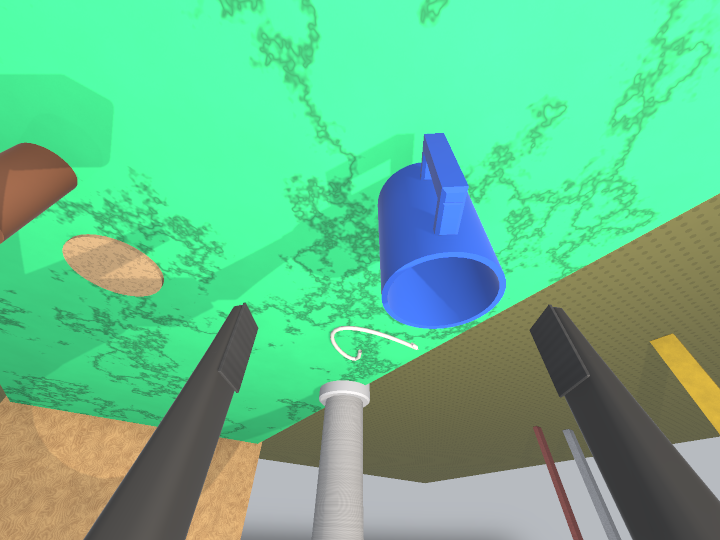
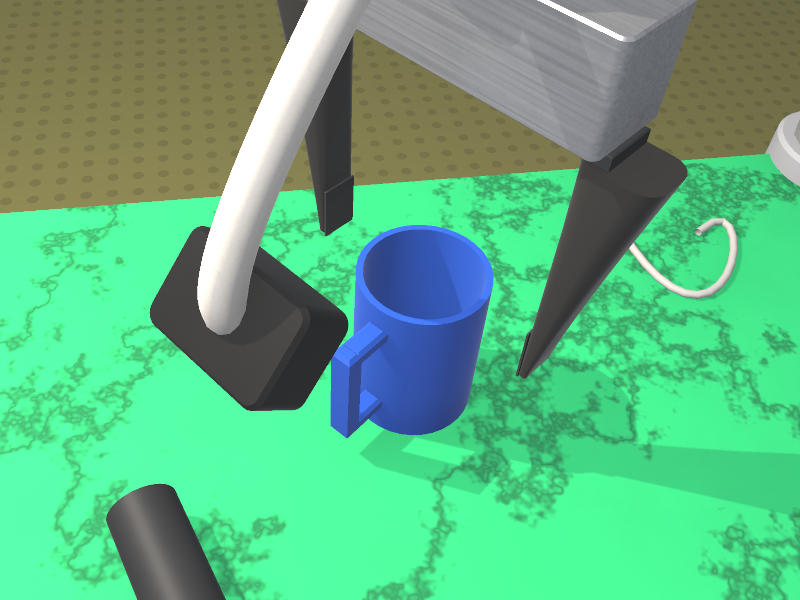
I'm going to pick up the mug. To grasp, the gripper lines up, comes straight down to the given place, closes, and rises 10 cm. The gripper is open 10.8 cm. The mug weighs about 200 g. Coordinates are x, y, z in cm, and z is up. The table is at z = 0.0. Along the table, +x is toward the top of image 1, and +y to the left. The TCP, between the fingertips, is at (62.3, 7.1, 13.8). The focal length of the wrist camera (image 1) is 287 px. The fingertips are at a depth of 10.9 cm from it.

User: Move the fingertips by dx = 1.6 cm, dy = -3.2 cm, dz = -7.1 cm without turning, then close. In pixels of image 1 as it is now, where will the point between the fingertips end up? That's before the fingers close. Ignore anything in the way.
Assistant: (451, 182)

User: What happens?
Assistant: It's held firmly, and lifts cleanly.
